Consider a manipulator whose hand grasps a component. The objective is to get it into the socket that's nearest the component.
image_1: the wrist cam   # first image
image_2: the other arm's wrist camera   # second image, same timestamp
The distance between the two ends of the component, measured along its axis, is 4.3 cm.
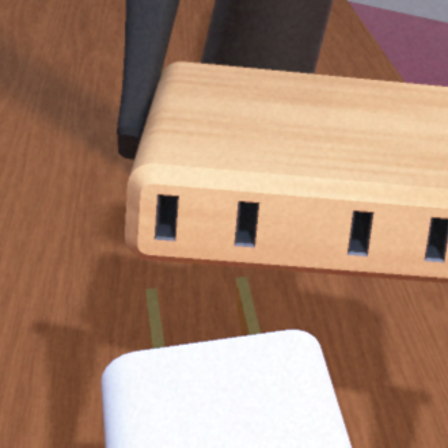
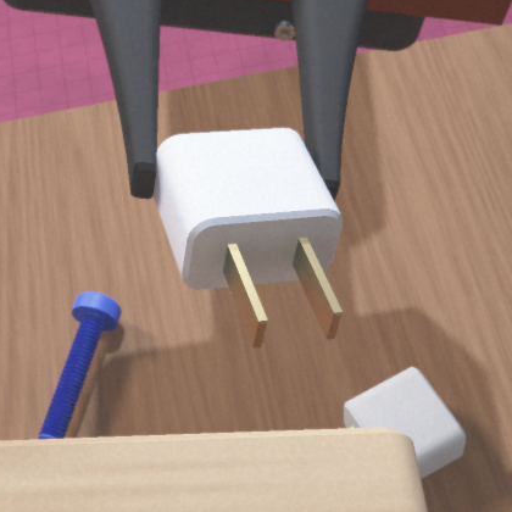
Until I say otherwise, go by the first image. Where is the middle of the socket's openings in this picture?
[206, 221]

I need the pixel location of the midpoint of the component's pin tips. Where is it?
[197, 298]

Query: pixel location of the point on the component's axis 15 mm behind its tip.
[210, 368]

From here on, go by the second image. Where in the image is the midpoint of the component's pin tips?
[298, 331]

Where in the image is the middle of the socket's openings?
[317, 450]

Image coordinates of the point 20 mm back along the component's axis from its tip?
[261, 247]

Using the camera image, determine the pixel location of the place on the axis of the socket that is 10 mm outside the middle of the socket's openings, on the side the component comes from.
[309, 393]

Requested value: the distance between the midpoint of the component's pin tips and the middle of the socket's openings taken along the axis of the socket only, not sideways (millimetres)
22.1 mm

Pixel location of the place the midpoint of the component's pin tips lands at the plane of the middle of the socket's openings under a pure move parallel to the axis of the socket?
[314, 452]

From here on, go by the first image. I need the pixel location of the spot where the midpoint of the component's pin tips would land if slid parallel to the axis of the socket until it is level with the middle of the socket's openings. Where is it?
[208, 224]

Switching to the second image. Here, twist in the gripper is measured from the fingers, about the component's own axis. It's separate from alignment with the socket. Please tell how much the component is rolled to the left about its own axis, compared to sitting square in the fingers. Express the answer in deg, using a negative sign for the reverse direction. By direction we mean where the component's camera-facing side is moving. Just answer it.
1

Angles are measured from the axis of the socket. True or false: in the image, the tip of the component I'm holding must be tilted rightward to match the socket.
False

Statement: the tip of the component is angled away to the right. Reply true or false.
true

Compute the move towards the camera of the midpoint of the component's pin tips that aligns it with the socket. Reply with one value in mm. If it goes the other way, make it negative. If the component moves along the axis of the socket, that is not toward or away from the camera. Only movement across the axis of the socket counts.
0.5

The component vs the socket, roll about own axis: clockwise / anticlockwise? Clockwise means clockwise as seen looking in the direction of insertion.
anticlockwise

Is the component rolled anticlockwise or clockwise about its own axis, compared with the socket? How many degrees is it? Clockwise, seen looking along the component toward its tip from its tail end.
anticlockwise, 6 deg

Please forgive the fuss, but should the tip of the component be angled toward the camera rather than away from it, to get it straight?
No

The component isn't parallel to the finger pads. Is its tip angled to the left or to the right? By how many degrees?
right, 13 deg

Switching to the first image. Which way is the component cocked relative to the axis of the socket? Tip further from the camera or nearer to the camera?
nearer

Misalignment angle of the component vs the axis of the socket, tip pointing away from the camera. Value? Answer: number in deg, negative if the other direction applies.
-4
